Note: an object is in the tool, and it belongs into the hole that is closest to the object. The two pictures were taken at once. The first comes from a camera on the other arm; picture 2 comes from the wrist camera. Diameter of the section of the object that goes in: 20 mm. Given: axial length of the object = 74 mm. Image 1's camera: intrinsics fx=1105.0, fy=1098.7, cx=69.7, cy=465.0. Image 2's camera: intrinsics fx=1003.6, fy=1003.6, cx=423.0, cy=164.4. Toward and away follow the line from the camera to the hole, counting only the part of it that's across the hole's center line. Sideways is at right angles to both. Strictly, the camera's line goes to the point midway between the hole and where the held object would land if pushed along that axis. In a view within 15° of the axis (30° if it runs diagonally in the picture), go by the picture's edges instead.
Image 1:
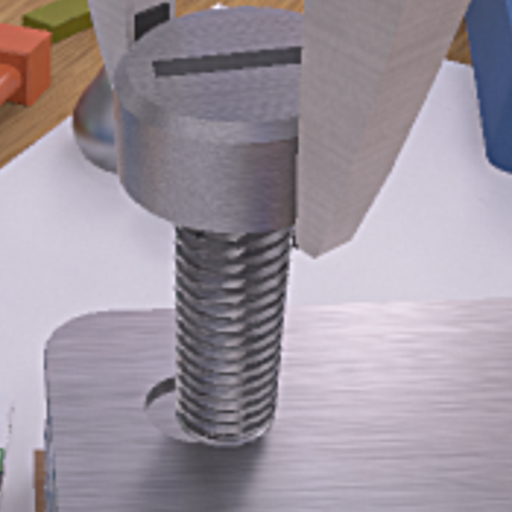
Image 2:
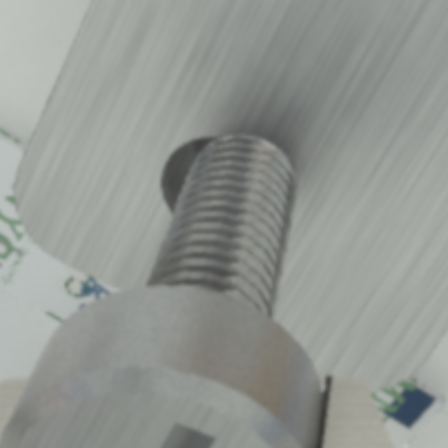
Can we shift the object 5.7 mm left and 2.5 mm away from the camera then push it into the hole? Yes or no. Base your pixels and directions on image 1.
No. Swing the object's back end 4° right and 4° away from the camera, pivoting on its tip. Then make that move, and push it straight in.
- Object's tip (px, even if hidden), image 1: (225, 413)
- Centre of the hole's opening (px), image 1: (196, 407)
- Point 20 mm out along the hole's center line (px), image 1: (206, 327)
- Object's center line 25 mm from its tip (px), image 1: (229, 316)
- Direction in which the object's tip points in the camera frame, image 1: [0.07, 0.67, 0.74]
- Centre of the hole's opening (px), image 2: (216, 187)
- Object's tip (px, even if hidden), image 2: (245, 179)
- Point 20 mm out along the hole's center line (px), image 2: (194, 239)
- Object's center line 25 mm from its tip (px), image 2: (222, 259)
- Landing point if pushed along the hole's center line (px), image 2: (246, 175)
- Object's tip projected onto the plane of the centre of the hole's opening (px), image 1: (224, 419)
